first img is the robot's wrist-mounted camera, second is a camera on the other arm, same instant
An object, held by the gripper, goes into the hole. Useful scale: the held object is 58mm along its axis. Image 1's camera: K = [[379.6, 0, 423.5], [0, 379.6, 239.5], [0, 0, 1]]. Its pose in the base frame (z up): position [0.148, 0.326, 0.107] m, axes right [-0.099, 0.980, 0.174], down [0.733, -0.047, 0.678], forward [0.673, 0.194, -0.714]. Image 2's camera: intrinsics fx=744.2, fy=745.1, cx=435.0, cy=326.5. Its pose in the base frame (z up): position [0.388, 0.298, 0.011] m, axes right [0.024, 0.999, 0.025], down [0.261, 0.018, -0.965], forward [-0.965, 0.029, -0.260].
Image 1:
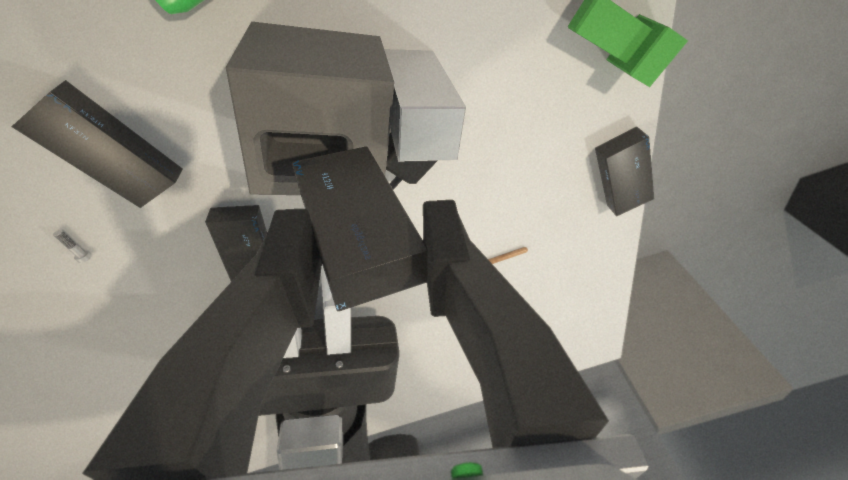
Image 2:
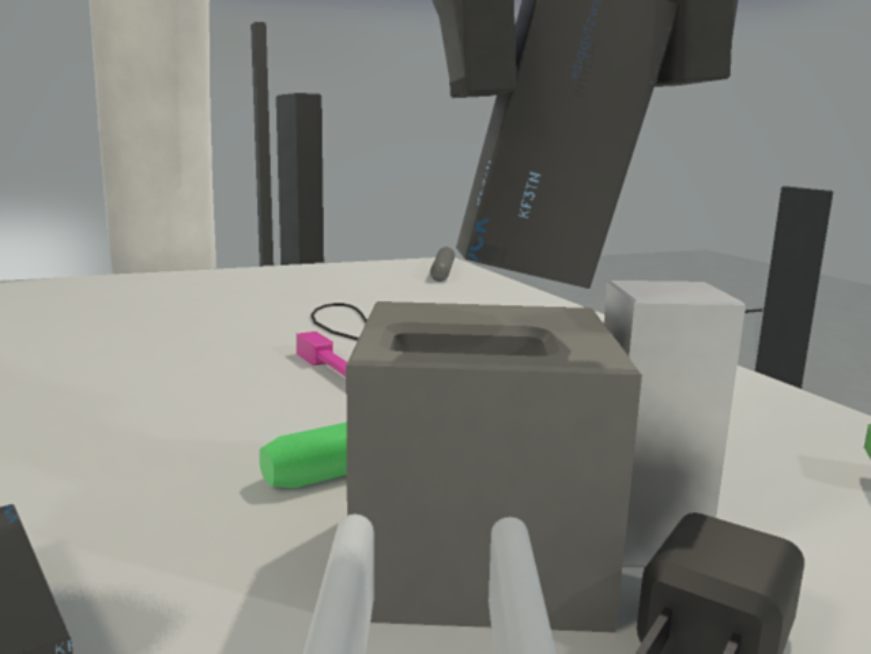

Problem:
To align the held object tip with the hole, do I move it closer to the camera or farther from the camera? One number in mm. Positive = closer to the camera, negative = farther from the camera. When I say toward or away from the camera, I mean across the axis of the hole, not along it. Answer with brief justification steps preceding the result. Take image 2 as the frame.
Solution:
Image 2: tip at x=521, y=267, hole at x=468, y=338
Image 1: tip at x=333, y=169, hole at x=305, y=158
Let g be the gap along the axis, d the offset away from image 2's camera, and s the offset to the right in image 2
s ≈ 10.7 mm
In image 2 it looks 15.7 mm out along the axis: 0.96 g + 0.27 d - 0.01 s = 15.7
In image 1 it looks 2.6 mm out along the axis: 0.52 g - 0.85 d - 0.06 s = 2.6
Solving: g = 15.0 mm, d = 5.3 mm
=> 5.3

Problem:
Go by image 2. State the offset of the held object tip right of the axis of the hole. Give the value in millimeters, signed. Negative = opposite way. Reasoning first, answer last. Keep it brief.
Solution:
Tip at x=521, y=267, hole at x=468, y=338
Gap along the axis ≈ 14.9 mm
Pushed straight in, it lands at x=517, y=333
Its miss has a component of 48.7 px right
Scale that way ≈ 4.56 px/mm
Offset = 48.7 / 4.56 = 10.7 mm
=> 10.7

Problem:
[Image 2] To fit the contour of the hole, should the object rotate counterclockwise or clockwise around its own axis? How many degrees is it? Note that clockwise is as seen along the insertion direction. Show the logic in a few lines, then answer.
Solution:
Across its tip, its midline runs from x=459, y=253 to x=581, y=282
Matched to the hole, that would run from x=459, y=251 to x=583, y=284
So it's rolled about 9° counterclockwise
=> 9° clockwise
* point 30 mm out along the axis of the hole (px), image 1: x=301, y=203
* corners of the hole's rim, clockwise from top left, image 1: x=257, y=134, x=348, y=138, x=347, y=180, x=264, y=177
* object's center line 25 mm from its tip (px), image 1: x=351, y=210
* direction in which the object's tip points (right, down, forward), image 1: [-0.39, -0.66, 0.65]
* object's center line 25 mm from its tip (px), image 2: x=554, y=153
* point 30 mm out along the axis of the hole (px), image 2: x=474, y=198
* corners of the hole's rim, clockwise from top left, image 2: x=395, y=324, x=541, y=328, x=552, y=353, x=387, y=348
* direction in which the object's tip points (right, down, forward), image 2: [-0.25, 0.93, 0.25]
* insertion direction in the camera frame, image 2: [-0.03, 0.97, 0.26]
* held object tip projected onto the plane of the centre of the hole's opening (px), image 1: x=333, y=149
